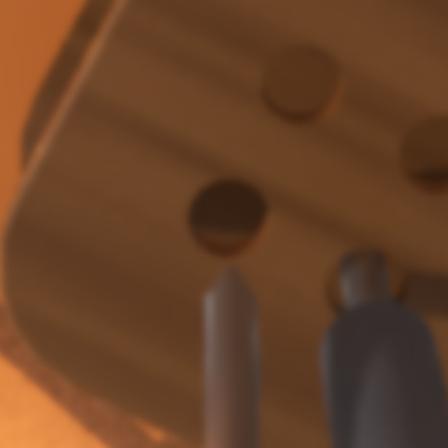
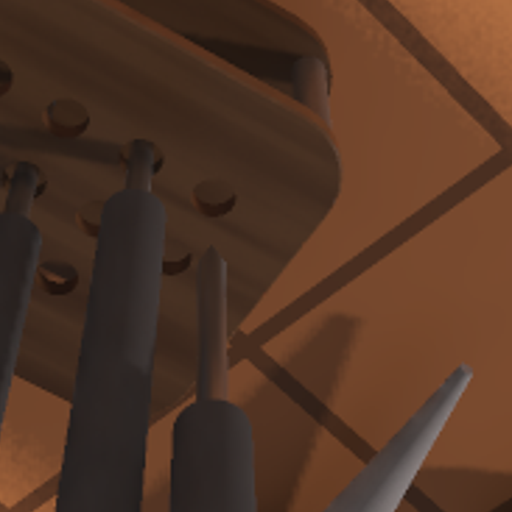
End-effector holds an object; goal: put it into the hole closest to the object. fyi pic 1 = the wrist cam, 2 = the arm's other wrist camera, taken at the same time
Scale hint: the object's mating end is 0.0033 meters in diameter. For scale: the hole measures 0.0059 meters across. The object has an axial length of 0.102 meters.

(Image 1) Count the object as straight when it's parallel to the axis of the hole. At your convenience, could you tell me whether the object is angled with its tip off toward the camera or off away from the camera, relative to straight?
Toward
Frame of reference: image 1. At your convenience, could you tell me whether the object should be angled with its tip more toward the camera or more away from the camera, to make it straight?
Away
